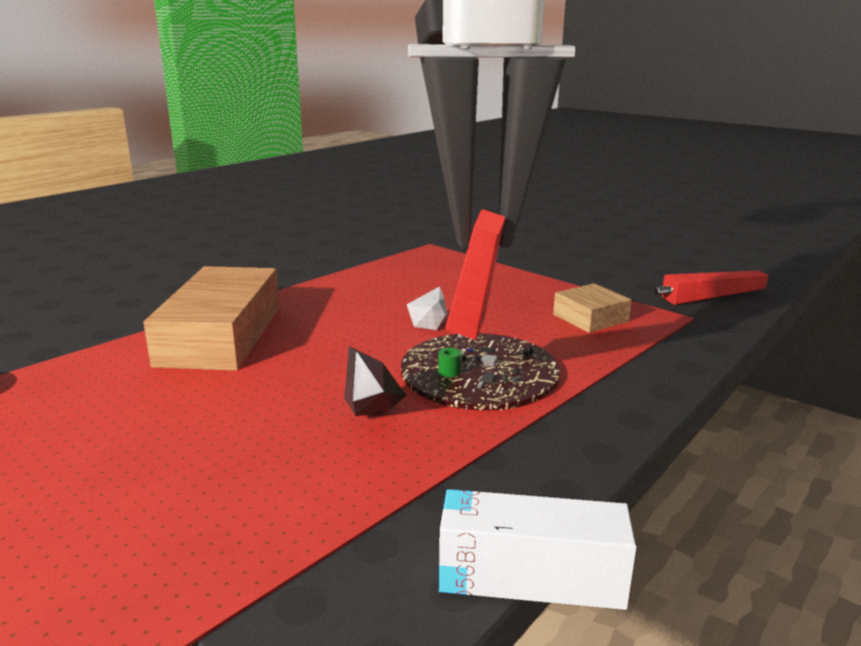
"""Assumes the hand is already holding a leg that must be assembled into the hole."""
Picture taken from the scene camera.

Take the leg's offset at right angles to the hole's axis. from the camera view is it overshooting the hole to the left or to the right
to the right

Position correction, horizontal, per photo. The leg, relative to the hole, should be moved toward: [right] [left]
Left

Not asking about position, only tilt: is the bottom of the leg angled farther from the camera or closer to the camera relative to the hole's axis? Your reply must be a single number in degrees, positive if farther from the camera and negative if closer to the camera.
33

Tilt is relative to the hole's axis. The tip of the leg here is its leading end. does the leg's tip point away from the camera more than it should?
yes

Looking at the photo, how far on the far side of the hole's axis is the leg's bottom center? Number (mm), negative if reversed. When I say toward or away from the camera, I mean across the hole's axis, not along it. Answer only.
-6.9

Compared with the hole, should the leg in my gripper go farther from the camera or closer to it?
It should go farther from the camera.
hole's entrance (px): [450, 352]
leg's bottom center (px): [463, 333]
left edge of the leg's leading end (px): [457, 333]
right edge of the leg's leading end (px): [468, 334]
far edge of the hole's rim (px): [450, 349]
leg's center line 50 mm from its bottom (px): [472, 293]
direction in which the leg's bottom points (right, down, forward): [-0.10, 0.55, 0.83]
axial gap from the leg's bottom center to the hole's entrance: 18.5 mm
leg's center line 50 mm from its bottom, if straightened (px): [464, 267]
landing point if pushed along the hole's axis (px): [462, 356]
